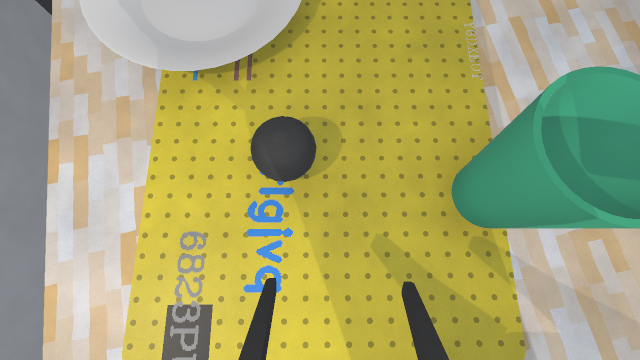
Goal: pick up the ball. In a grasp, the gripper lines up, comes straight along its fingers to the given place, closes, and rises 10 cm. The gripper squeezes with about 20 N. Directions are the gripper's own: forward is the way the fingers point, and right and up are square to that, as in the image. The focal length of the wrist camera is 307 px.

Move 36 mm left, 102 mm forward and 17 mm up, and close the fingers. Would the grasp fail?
No
